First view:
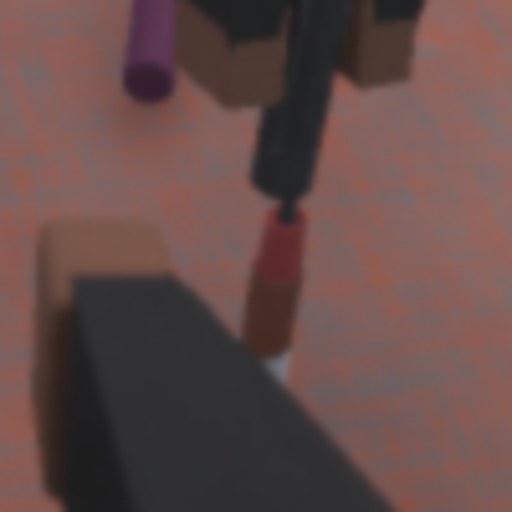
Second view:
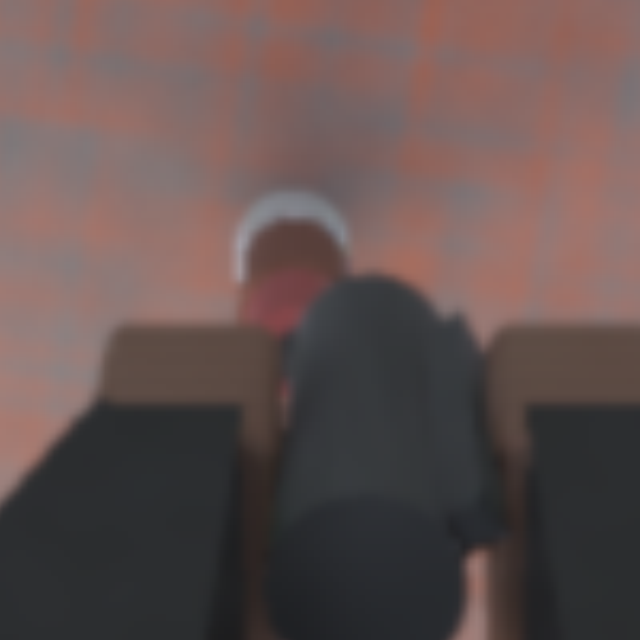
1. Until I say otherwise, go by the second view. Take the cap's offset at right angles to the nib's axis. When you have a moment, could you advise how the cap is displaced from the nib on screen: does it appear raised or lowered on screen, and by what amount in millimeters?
Raised, 3 mm
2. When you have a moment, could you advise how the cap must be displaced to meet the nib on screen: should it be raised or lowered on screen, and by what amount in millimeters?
Lowered, 3 mm
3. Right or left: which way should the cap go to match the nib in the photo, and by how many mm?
Left, 5 mm
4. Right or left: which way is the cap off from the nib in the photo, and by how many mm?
Right, 5 mm
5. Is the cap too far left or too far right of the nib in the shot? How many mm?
Right, 5 mm
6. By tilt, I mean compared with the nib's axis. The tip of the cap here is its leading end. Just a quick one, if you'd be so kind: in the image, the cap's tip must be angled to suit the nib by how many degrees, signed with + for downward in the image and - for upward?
+2°
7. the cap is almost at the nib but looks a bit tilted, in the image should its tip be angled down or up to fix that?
its tip should be angled down.
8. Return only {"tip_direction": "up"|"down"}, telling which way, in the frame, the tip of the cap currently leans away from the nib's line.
{"tip_direction": "up"}
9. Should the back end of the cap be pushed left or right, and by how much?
Right, 3°
